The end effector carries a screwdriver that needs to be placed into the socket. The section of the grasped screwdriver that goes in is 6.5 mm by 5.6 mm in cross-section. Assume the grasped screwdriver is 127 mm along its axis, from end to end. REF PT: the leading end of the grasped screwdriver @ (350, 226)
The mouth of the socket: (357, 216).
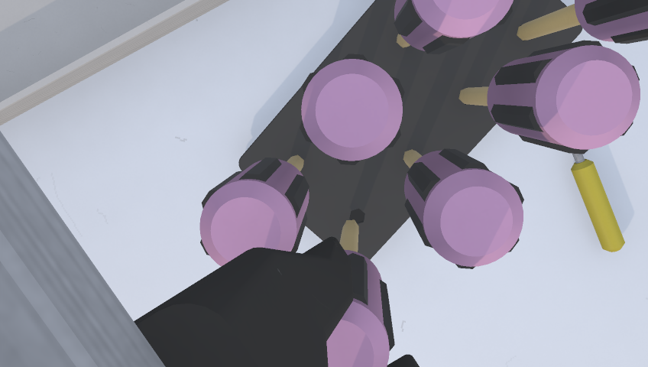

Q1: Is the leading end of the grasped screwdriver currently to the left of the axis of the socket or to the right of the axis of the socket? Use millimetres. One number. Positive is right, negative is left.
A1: -3

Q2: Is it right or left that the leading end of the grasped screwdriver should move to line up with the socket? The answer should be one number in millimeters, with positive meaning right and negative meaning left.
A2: 3

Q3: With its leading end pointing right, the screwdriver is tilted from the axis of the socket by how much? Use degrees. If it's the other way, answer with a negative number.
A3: 2

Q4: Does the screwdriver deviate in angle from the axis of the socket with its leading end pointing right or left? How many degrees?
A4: Right, 2 deg

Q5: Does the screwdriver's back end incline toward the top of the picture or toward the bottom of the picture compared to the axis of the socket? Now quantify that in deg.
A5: Up, 2 deg

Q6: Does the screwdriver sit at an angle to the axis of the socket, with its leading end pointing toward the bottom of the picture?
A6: Yes

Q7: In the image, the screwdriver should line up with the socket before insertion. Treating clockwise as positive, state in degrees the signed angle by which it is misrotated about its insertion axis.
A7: +16°

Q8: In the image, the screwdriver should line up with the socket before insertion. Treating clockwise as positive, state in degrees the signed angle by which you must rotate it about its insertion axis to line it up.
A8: -16°

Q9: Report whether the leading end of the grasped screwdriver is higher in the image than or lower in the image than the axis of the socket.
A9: Lower

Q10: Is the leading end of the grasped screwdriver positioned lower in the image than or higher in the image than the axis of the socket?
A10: Lower
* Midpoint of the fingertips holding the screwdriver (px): (339, 334)
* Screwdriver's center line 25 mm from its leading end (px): (349, 239)
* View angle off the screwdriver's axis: 11 deg
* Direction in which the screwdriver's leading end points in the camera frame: [0.07, -0.12, 0.99]

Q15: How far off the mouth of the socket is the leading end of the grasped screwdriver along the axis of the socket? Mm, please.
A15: Can't tell exactly from nearly end-on: roughly 0 to 10 mm. A look from the side would settle it.
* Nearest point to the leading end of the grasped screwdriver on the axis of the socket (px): (357, 218)
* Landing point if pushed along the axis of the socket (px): (350, 224)
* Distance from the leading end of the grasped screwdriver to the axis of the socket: 4 mm
